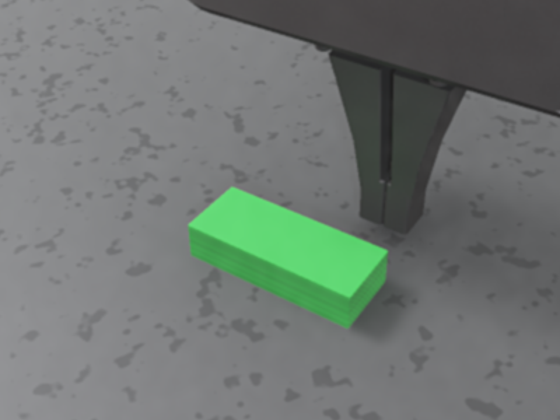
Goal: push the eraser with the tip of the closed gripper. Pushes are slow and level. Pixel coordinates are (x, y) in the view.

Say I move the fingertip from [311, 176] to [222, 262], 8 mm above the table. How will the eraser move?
It slides, and turns counterclockwise by about 50° (seen from above).
